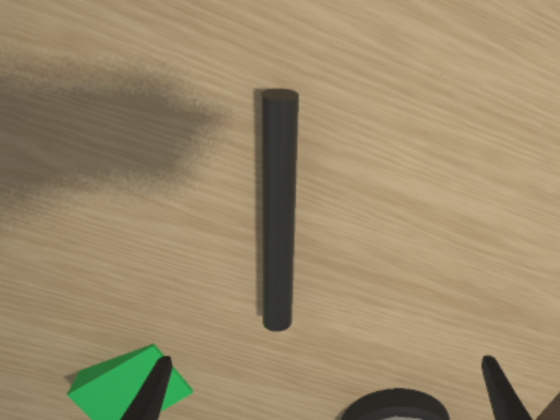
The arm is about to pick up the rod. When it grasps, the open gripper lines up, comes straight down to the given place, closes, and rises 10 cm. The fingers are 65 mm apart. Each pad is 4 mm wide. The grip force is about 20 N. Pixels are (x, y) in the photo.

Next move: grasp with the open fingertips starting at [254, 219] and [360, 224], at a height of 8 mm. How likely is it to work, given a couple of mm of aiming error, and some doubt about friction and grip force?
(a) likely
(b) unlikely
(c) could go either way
a
